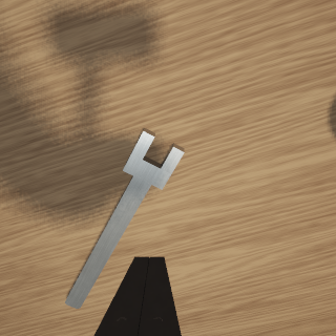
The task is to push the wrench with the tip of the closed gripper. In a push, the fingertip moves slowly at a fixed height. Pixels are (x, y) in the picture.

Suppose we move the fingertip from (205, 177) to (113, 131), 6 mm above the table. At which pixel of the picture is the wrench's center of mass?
(117, 224)

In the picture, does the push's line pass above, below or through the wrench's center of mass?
Above it

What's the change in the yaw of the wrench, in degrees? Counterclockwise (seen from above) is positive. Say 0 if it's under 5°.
28
